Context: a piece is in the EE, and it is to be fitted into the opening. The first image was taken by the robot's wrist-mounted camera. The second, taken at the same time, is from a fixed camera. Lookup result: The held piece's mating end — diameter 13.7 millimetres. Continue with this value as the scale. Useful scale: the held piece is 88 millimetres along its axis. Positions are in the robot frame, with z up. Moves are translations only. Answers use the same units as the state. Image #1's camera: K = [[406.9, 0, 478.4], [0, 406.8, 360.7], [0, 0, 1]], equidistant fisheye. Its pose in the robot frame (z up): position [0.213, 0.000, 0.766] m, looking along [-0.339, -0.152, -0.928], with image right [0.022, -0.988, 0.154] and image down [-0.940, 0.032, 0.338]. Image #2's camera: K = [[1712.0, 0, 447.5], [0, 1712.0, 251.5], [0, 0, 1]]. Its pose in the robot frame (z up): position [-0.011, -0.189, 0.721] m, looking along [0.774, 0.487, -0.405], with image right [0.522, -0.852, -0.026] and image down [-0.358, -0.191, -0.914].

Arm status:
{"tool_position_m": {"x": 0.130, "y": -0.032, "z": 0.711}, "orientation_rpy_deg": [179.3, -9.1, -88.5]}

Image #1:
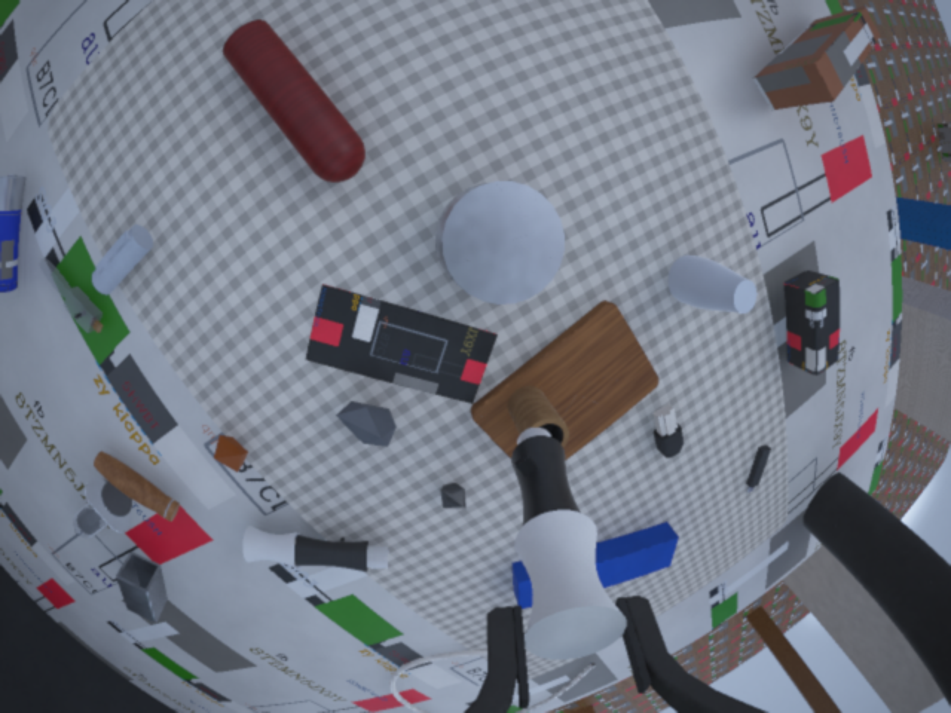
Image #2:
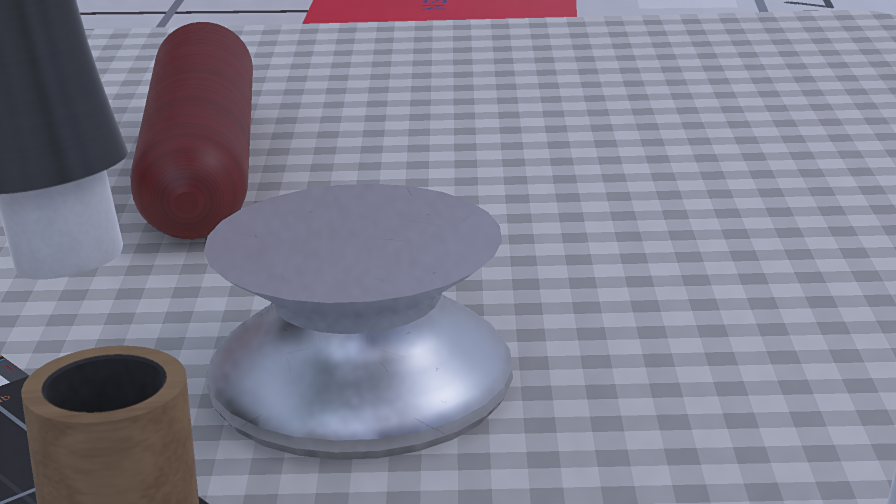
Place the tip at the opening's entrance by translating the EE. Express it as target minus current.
{"x": -0.006, "y": -0.010, "z": -0.012}

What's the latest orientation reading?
[179.3, -9.1, -88.5]

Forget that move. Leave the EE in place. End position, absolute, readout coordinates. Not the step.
{"x": 0.130, "y": -0.032, "z": 0.711}
